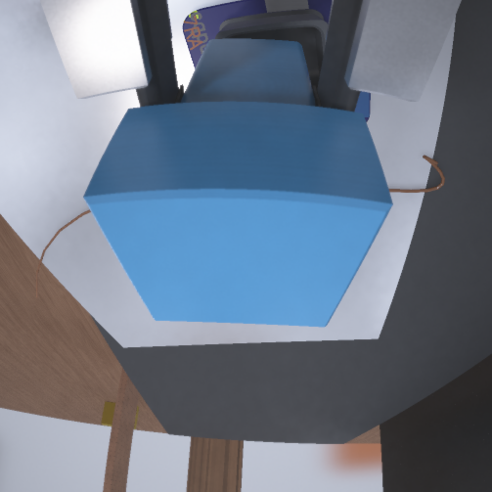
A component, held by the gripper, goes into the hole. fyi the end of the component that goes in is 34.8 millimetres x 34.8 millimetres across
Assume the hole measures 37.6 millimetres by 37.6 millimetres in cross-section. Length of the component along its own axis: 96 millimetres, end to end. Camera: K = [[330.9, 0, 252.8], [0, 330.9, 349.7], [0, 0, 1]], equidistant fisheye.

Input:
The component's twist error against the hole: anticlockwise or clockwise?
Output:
The twist error is clockwise.
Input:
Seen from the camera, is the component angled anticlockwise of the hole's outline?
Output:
No
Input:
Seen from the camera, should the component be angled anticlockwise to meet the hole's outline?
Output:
Yes
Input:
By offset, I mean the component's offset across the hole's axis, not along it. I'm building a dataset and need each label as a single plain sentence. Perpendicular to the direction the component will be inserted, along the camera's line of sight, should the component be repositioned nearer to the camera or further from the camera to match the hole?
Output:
It should be repositioned nearer to the camera.
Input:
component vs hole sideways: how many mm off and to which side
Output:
9.7 mm, left
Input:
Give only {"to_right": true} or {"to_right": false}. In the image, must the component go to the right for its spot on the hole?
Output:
{"to_right": true}
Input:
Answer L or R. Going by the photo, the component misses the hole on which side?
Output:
L
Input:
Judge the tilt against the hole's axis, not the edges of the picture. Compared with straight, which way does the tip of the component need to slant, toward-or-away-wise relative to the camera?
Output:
Away from the camera
